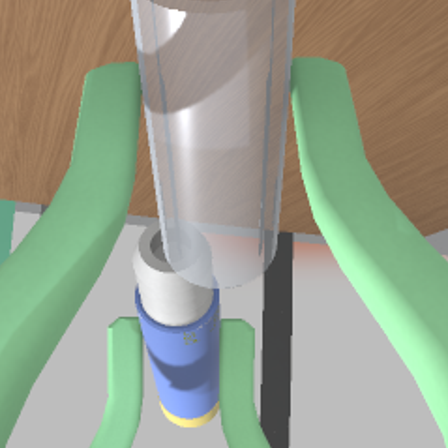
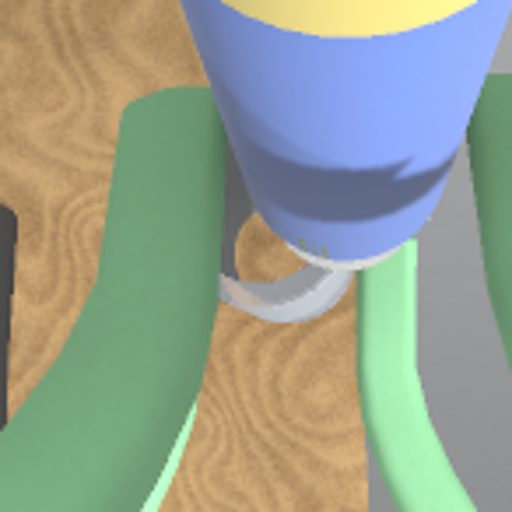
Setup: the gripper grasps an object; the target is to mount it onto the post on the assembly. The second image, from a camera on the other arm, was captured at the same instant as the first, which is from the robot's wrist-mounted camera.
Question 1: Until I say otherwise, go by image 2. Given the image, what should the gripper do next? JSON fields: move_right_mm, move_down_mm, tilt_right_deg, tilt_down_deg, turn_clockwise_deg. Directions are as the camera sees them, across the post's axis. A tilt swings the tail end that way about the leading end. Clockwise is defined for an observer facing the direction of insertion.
{"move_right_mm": 8.6, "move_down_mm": -0.1, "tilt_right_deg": -1, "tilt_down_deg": 4, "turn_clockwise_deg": 0}

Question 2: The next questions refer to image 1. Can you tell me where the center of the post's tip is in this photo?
(170, 244)

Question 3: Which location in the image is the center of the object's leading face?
(220, 241)

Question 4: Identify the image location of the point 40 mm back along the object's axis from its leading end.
(214, 60)

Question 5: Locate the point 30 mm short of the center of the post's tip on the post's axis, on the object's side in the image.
(157, 132)

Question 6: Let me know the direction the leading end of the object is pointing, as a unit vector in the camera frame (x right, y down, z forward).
[0.04, 0.66, 0.75]

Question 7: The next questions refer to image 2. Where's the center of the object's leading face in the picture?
(257, 207)

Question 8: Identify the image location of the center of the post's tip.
(344, 204)

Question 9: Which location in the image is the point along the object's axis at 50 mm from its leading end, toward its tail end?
(285, 251)

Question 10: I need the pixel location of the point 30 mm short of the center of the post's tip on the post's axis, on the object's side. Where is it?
(344, 251)

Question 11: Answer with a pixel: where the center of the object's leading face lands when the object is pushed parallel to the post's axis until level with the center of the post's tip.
(256, 205)

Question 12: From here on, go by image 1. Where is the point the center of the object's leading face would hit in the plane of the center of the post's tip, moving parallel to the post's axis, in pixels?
(220, 244)

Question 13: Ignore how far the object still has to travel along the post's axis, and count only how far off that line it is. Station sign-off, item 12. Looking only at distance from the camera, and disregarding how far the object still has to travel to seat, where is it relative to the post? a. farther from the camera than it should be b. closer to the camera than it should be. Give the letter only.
b

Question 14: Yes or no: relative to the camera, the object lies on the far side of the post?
No
